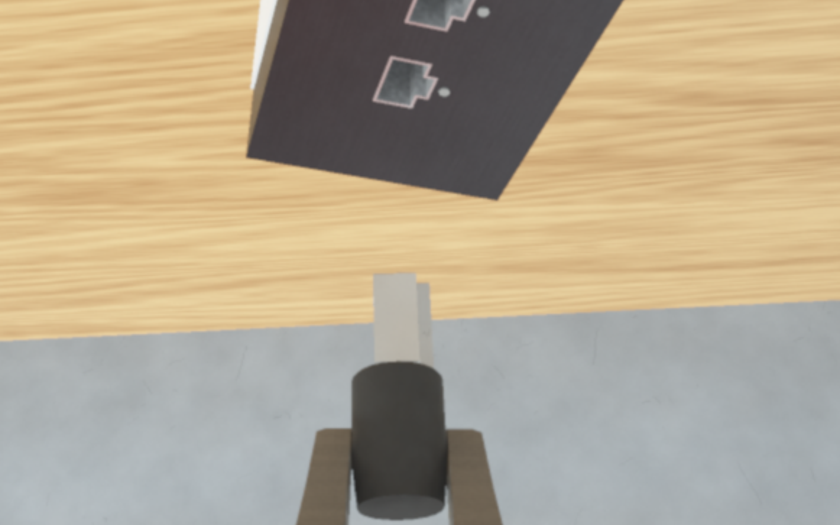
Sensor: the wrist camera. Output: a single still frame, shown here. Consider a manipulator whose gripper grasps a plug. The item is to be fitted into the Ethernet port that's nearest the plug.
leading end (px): (394, 289)
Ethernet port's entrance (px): (401, 82)
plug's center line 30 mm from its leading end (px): (399, 476)
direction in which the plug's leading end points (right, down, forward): [-0.02, -0.84, 0.54]
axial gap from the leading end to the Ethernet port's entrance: 47 mm
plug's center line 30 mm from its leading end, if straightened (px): (392, 473)
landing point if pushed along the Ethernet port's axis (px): (395, 66)

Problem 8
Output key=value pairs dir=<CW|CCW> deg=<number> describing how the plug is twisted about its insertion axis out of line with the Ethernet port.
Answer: dir=CCW deg=16

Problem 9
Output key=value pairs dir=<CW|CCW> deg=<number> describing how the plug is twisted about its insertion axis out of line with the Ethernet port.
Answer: dir=CCW deg=16

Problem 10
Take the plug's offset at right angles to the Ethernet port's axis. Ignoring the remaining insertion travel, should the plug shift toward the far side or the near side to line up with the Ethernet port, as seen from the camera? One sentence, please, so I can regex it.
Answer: It should shift toward the far side.

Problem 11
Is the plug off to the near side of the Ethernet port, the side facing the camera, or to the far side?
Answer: near

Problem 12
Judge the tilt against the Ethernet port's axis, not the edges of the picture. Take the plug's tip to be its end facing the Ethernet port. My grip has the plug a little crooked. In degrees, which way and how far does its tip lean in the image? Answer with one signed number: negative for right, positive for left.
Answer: 2°

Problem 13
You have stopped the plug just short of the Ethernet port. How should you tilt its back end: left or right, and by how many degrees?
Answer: Left, 2°

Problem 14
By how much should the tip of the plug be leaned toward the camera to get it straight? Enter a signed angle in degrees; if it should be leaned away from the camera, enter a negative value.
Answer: -3°

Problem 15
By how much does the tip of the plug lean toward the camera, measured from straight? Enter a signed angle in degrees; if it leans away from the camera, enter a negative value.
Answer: 3°
